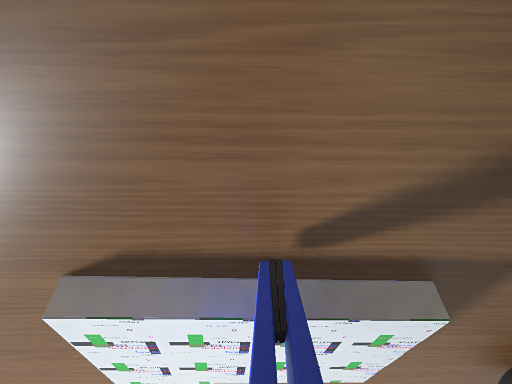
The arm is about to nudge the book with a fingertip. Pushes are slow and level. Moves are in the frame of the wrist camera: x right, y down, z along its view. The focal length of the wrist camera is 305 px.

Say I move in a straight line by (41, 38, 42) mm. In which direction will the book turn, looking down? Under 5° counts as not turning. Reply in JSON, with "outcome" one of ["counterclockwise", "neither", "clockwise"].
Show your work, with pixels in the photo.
The push goes from (274, 266) to (341, 315).
In the photo, it goes mostly right.
The center of mass is at (247, 341).
The push's line passes above the center of mass.
Pushing right, above the center of mass, turns it clockwise.
Answer: {"outcome": "clockwise"}

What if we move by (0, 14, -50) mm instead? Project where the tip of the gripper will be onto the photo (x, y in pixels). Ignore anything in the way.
(285, 364)
